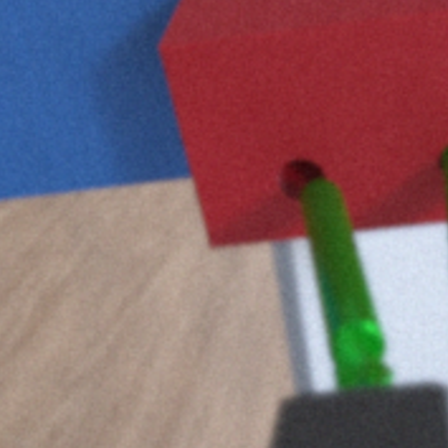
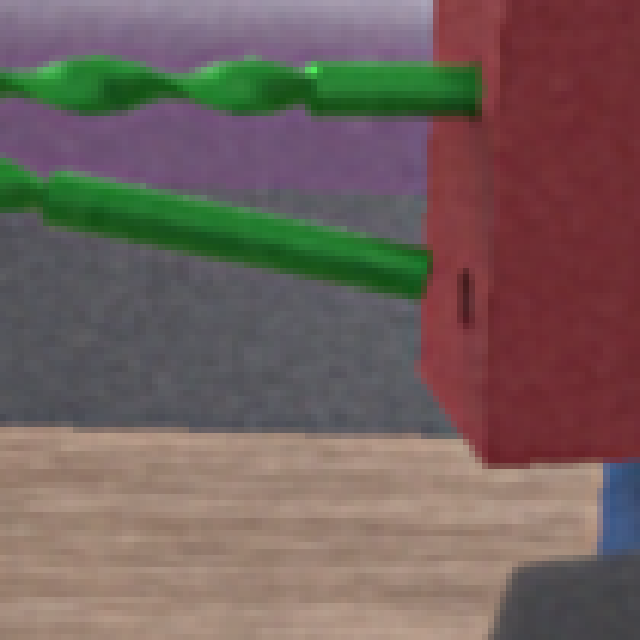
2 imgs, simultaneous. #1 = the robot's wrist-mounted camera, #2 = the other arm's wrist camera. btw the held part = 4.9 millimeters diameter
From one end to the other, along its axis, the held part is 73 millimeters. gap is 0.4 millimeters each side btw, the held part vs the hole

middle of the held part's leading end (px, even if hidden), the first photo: [321, 198]
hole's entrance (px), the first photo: [302, 180]
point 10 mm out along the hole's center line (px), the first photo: [294, 232]
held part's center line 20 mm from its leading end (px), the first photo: [341, 279]
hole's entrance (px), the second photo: [466, 300]
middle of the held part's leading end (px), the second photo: [428, 275]
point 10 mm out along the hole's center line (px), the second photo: [353, 303]
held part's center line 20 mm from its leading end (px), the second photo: [198, 228]
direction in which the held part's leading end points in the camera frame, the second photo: [0.96, 0.22, 0.20]
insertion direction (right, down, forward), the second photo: [0.94, 0.01, 0.35]
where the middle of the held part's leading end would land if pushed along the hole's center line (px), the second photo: [468, 274]
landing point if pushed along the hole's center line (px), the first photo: [323, 181]
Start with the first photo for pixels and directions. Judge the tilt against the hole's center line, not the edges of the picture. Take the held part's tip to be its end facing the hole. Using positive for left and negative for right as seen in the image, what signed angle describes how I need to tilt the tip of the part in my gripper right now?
-8°
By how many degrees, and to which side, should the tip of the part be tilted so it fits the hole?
8° to the right
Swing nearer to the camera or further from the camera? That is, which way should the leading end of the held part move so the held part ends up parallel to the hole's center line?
nearer
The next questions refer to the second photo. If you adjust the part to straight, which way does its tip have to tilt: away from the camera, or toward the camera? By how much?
Away from the camera, 7 degrees
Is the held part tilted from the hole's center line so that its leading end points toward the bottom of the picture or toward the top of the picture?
down
